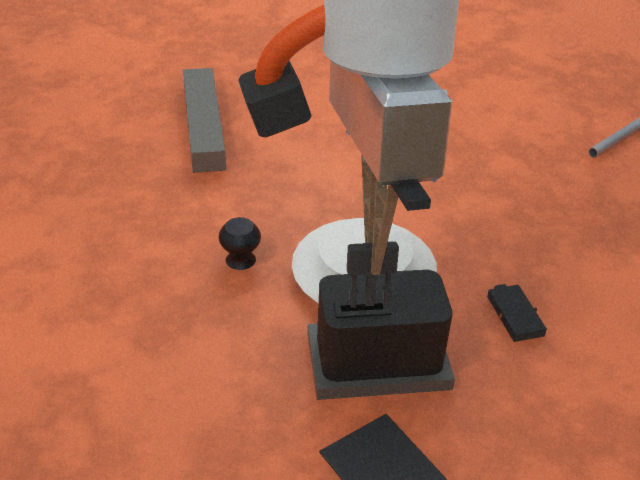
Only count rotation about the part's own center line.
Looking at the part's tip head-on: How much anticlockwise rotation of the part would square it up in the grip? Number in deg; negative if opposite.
-5

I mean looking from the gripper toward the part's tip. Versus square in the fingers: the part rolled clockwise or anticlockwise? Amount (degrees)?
Clockwise, 5 deg

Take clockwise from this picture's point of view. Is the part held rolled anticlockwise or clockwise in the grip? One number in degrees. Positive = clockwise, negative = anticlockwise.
5
